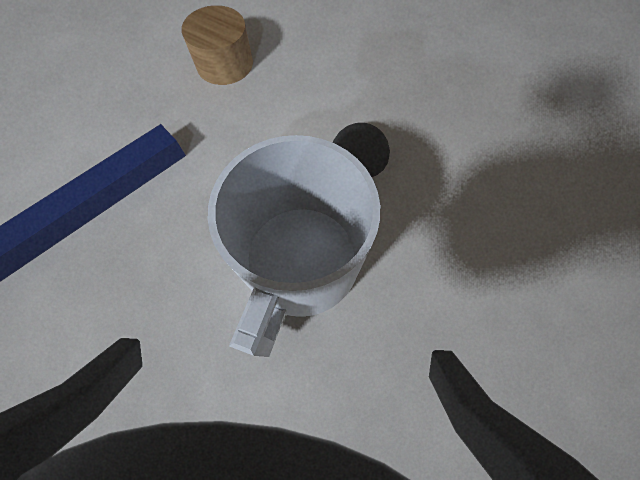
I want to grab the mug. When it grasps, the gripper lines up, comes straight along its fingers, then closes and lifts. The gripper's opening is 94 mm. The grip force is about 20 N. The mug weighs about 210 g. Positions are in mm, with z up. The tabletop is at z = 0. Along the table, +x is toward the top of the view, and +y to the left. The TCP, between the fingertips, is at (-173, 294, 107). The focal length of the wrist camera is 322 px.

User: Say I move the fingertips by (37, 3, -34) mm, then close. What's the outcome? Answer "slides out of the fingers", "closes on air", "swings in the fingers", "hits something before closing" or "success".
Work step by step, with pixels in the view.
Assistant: Open fingertips: (187, 271) and (390, 279)
Their height above the table: 73 mm
Way in: clear.
The fingers overlap it by 13 mm from their tips.
They meet a corner or a slope.
That's too steep for friction to hold.
Answer: slides out of the fingers

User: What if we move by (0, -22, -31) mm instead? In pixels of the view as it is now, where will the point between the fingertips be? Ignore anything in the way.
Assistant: (344, 359)

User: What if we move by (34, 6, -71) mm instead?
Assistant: (287, 296)

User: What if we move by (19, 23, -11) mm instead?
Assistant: (228, 306)

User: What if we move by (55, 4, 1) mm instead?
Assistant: (281, 206)
